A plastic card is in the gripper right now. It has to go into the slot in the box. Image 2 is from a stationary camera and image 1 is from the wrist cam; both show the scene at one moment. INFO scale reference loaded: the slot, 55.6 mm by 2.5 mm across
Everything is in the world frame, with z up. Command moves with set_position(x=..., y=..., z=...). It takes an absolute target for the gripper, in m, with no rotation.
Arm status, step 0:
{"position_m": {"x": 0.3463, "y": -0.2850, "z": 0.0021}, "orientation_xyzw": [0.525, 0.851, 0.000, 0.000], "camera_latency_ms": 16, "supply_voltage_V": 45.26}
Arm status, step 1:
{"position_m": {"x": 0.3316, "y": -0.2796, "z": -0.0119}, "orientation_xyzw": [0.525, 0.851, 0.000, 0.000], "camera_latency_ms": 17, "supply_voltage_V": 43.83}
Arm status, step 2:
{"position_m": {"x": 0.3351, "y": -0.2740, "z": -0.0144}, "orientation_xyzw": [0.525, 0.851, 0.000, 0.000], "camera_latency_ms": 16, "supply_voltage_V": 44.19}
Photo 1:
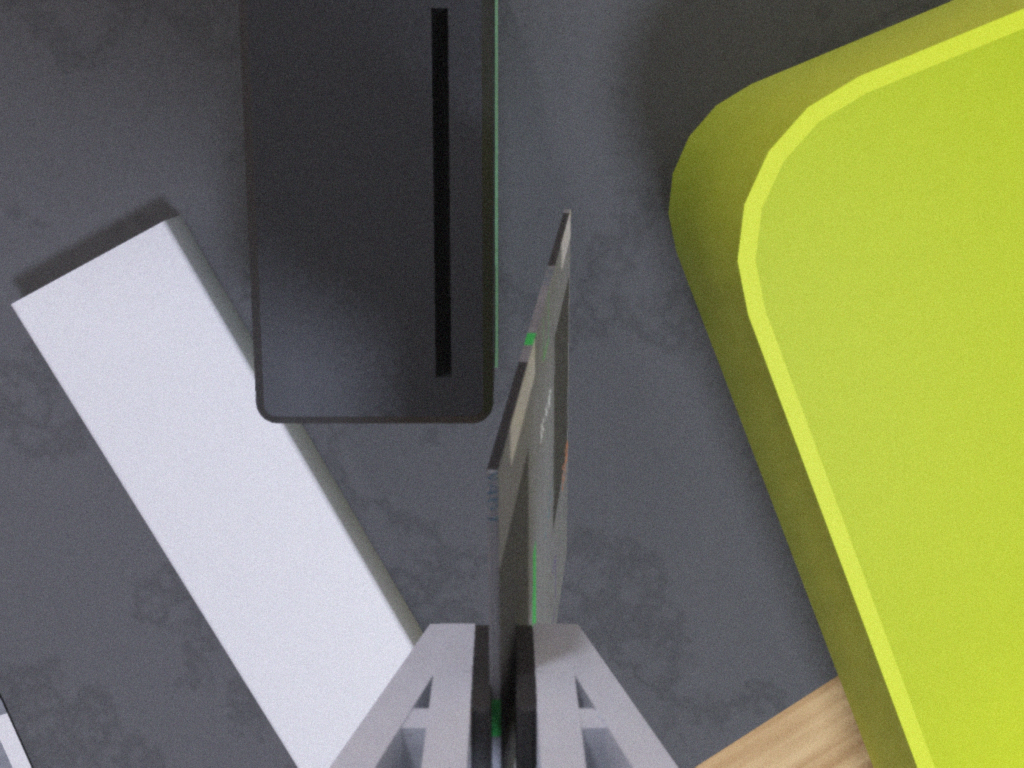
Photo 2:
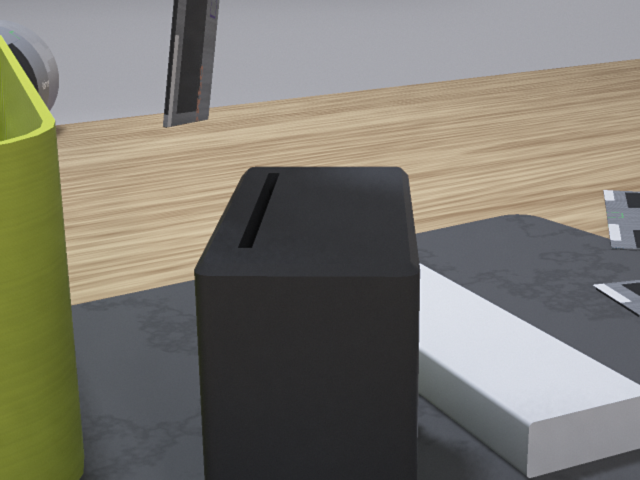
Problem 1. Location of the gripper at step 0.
{"x": 0.3463, "y": -0.2850, "z": 0.0021}
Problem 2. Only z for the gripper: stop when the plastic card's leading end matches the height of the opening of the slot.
set_position(x=0.3351, y=-0.2740, z=-0.0258)
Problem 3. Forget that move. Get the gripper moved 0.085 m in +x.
set_position(x=0.4201, y=-0.2740, z=-0.0144)
